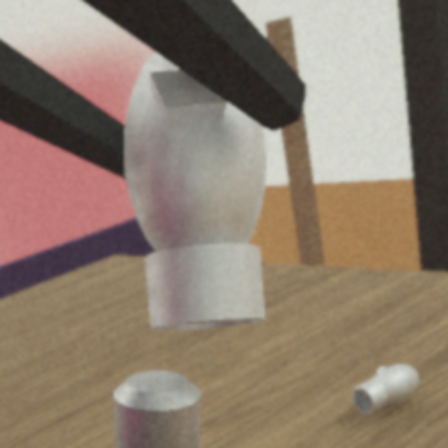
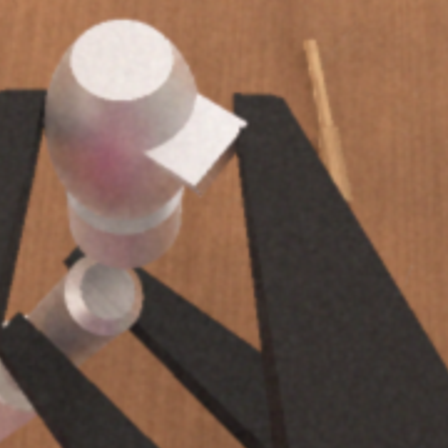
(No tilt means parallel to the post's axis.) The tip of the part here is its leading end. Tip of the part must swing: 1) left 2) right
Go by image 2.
1

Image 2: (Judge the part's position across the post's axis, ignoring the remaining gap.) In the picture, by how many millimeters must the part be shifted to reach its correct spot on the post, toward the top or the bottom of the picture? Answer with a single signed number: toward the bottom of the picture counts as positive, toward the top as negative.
+9.6 mm

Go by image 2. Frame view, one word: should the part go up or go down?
down

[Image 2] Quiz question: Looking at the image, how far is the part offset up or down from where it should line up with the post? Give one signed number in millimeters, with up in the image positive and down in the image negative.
+9.6 mm

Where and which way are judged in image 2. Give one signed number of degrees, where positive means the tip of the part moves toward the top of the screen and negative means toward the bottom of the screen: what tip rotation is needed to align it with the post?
9

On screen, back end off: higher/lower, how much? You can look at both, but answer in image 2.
Higher, 9°

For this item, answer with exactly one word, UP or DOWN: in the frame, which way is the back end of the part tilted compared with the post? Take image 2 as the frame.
UP
